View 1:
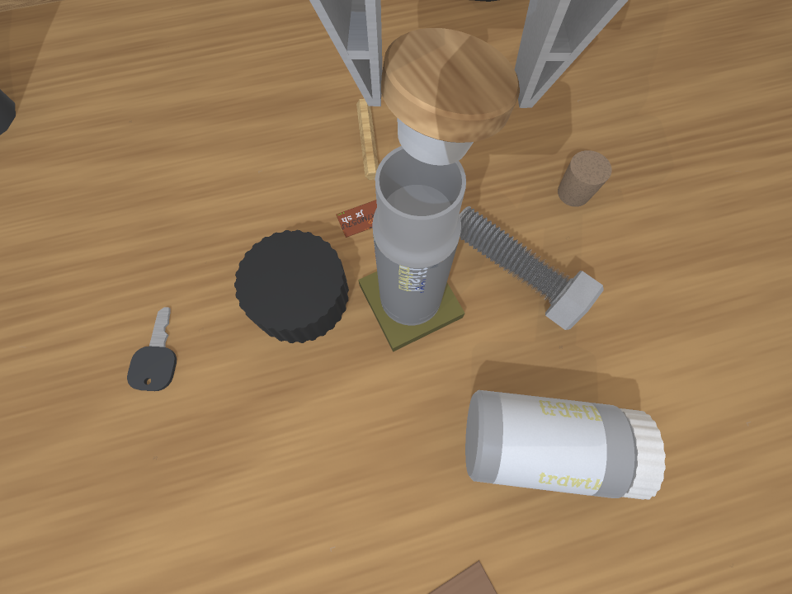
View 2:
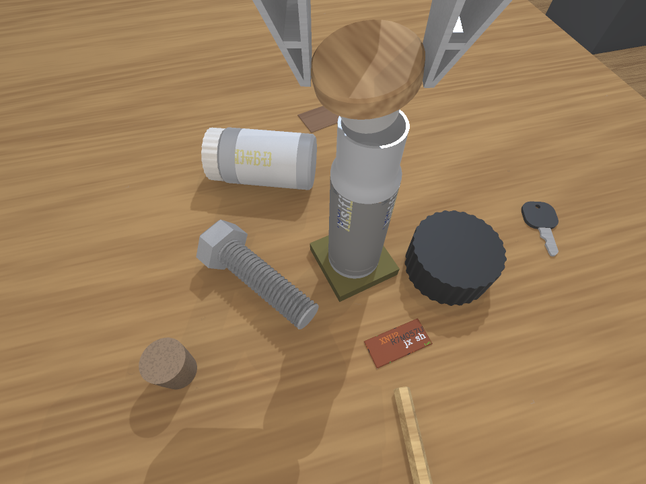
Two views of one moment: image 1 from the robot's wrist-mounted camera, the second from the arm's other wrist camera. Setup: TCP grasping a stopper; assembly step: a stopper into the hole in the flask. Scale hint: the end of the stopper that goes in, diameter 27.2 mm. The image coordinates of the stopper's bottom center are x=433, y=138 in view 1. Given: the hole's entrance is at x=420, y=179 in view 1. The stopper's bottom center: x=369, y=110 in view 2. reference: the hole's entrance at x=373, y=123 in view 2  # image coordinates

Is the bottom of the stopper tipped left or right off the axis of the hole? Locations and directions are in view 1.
left
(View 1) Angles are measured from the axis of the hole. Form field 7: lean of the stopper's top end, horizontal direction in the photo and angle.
Right, 9°
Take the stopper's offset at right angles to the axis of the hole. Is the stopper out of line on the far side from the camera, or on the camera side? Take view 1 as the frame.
On the far side from the camera, 7.3 mm.
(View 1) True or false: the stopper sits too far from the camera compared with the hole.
True
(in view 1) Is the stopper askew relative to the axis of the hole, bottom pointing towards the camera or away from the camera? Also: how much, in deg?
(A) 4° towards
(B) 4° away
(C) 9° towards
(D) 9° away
C
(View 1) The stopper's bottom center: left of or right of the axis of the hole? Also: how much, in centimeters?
right, 0.27 cm
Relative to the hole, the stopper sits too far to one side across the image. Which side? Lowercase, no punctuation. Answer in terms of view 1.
right
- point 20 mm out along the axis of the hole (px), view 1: x=423, y=139
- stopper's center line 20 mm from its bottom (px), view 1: x=450, y=82
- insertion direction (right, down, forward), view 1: [0.00, 0.34, 0.94]
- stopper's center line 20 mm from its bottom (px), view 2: x=366, y=67
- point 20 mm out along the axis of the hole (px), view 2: x=379, y=80
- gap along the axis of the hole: 1.20 cm
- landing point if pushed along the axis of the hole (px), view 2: x=366, y=134
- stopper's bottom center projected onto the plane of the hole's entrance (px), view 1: x=430, y=162
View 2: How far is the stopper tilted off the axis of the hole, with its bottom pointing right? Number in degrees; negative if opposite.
8
